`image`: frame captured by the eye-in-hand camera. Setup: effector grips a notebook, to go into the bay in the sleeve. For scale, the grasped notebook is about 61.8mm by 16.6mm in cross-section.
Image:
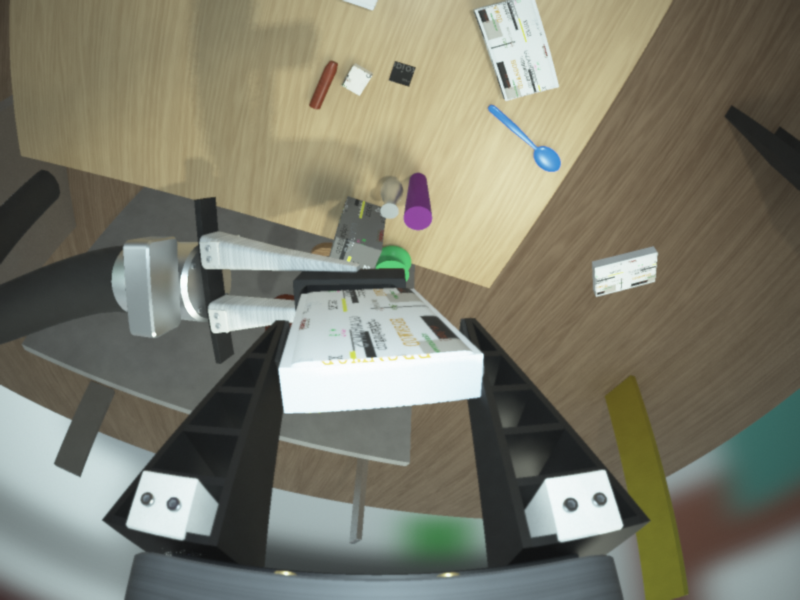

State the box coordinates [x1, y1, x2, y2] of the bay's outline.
[299, 284, 399, 311]
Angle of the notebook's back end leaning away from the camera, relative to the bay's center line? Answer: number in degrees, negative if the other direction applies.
-7
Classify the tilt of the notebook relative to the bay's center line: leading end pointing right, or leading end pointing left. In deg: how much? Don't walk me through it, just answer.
7 degrees left
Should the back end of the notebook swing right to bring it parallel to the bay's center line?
No
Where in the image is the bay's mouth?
(349, 298)
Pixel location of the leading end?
(359, 304)
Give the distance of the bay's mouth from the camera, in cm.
24.9 cm
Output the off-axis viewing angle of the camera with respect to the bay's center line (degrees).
19
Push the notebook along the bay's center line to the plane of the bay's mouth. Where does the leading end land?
(363, 288)
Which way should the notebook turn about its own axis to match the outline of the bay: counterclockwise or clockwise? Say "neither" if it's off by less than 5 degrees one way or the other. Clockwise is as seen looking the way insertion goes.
neither
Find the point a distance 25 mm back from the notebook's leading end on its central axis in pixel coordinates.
(363, 316)
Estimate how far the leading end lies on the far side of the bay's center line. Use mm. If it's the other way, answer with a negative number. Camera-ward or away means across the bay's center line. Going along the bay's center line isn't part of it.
-9
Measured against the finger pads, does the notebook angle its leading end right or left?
Left
